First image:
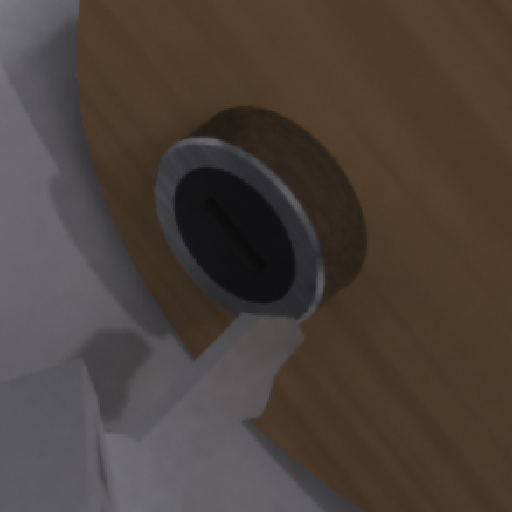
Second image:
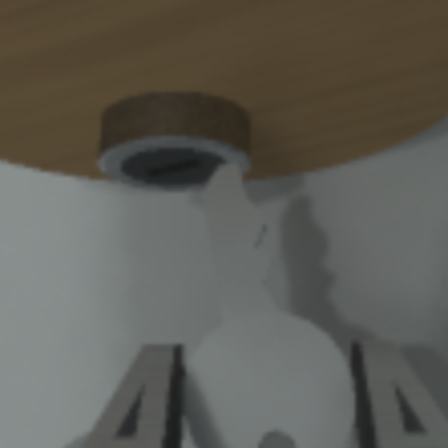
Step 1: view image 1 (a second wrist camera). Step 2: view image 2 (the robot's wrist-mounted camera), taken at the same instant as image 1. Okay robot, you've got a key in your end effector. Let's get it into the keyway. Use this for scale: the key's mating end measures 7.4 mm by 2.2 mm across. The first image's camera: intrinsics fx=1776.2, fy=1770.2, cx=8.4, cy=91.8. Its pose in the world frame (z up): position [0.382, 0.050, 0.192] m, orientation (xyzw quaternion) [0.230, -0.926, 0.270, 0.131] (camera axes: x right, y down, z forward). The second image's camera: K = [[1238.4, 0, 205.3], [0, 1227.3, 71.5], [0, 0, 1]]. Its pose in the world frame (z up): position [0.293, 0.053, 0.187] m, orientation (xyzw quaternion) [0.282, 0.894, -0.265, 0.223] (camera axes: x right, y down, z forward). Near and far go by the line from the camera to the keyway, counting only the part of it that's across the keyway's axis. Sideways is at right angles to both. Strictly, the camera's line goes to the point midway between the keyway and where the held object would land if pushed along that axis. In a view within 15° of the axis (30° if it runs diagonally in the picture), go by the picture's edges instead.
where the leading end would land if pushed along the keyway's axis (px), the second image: (228, 149)
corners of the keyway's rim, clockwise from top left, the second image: (144, 170), (195, 158), (206, 164), (155, 176)
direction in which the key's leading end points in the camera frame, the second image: [-0.15, -0.90, 0.40]
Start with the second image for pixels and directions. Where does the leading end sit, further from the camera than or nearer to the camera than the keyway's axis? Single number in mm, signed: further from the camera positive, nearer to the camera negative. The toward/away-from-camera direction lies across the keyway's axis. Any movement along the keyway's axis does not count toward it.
-6.2
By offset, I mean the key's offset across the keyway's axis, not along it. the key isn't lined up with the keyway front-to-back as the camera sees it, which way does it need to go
back, away from the camera
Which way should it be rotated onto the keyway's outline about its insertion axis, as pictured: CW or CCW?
CCW
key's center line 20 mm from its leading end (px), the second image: (257, 332)
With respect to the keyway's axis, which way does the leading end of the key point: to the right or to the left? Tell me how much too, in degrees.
8 degrees left
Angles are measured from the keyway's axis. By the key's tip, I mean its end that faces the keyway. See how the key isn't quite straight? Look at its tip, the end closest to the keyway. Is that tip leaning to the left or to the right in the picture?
Left
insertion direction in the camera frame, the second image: [-0.01, -0.91, 0.42]
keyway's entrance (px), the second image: (174, 167)
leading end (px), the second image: (229, 167)
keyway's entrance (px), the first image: (233, 235)
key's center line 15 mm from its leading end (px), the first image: (178, 444)
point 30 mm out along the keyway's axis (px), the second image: (174, 413)
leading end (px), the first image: (290, 326)
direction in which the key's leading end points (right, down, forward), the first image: [0.67, -0.56, 0.49]
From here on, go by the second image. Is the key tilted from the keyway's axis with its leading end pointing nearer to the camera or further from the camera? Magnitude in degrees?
1 degree nearer
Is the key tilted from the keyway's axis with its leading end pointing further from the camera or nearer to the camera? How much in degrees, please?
1 degree nearer
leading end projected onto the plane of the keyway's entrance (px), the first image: (307, 312)
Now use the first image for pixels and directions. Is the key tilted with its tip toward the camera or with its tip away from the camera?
It's tilted 5° with its tip toward the camera.
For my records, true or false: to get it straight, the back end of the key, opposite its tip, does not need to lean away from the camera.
True
